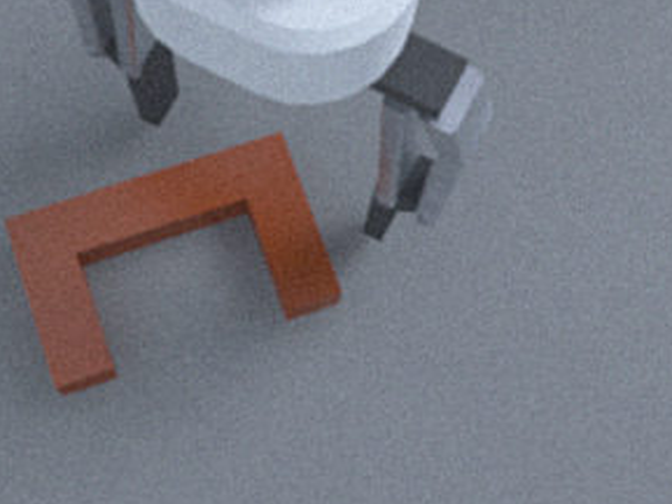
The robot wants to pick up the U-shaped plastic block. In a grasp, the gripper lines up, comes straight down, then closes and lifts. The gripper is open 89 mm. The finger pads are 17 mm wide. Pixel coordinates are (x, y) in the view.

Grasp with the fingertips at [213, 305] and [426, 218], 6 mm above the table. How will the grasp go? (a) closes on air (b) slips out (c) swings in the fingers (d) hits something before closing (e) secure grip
e
